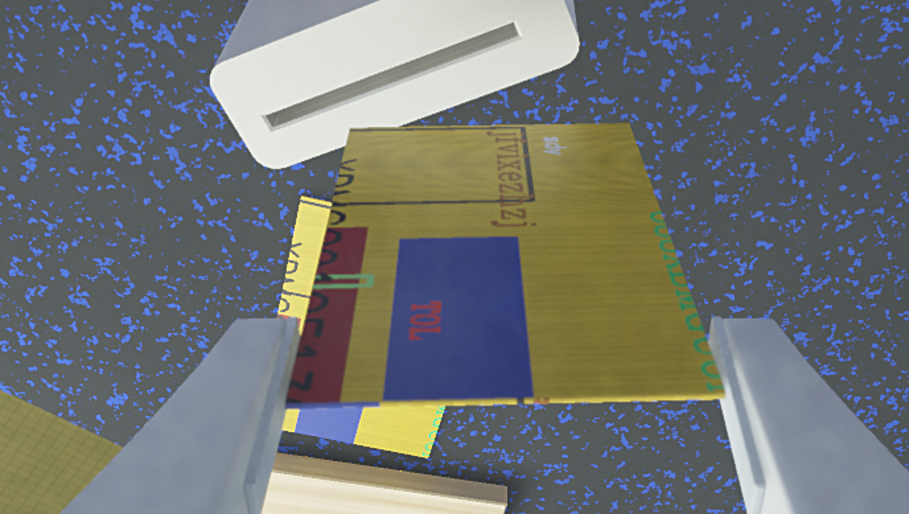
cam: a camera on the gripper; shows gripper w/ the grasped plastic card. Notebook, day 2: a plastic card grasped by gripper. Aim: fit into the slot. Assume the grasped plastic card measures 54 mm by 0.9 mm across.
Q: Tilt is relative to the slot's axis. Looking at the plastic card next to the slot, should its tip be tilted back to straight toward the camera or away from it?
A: Its tip should be tilted back toward the camera.

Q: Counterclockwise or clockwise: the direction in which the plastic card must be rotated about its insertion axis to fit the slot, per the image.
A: counterclockwise

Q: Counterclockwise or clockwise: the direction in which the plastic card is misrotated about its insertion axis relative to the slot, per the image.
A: clockwise

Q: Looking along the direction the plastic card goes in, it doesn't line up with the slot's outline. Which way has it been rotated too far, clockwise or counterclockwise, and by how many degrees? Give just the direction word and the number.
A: clockwise 22

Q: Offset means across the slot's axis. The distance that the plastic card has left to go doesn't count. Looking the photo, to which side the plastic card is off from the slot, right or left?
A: Right

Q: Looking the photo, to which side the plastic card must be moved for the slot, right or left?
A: Left

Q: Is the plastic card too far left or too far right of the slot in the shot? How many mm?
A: Right, 21.0 mm
